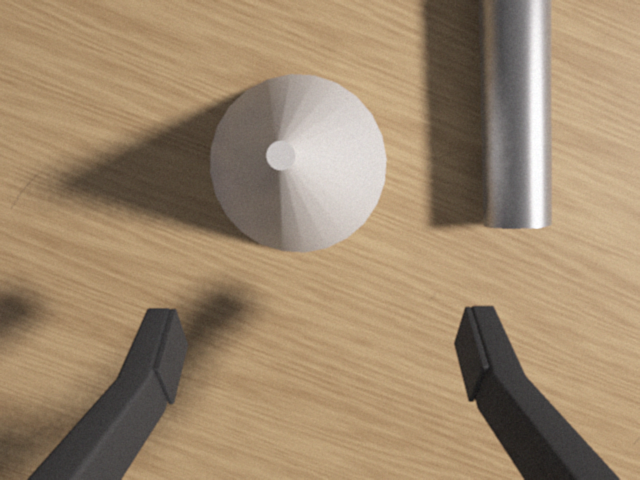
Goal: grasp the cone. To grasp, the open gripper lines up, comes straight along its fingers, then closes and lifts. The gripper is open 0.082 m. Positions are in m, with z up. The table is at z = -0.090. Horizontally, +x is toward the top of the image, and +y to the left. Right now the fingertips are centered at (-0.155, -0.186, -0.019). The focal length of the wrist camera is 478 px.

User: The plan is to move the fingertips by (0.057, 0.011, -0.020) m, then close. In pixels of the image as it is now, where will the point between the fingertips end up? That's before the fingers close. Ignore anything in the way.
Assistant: (286, 136)

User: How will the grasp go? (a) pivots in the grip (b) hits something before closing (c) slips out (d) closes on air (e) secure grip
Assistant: e

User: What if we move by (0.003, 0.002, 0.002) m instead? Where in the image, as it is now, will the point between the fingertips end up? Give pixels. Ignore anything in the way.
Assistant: (312, 319)

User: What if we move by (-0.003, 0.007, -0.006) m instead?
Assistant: (296, 329)

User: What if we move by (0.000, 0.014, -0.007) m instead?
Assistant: (276, 319)

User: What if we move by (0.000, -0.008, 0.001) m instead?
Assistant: (348, 326)

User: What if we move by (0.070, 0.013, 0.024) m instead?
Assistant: (266, 62)

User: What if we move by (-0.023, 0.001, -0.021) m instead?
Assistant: (316, 371)

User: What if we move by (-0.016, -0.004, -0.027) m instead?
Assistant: (332, 344)

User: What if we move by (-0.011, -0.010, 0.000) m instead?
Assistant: (355, 362)
